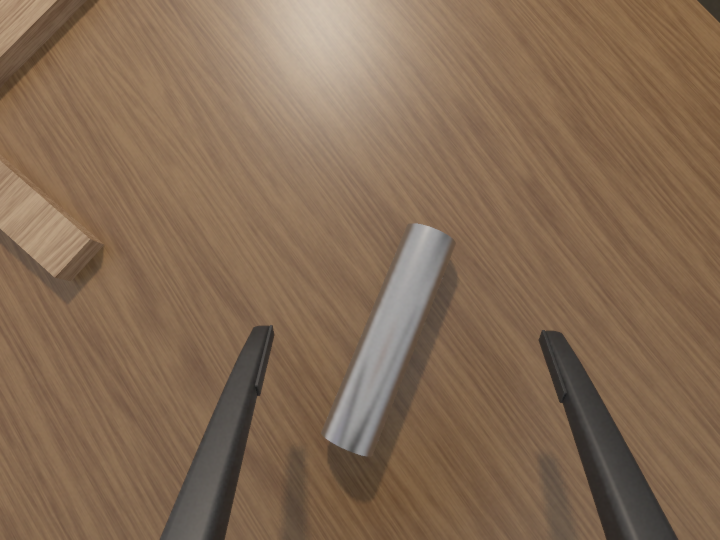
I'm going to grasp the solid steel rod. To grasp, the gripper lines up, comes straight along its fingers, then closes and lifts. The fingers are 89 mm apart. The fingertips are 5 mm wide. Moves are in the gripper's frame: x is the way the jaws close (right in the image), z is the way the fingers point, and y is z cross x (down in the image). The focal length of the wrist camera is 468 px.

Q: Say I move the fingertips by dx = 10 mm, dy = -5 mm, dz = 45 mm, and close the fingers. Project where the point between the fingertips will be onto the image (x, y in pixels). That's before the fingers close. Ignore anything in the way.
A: (425, 239)

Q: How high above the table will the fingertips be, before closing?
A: 18 mm

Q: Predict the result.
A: It slips out of the fingers as they lift.

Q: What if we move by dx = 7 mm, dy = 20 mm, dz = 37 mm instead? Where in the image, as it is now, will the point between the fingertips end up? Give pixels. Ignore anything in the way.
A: (416, 299)

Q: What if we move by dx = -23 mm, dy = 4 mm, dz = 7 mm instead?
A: (340, 323)

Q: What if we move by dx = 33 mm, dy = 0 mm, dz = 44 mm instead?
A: (483, 253)
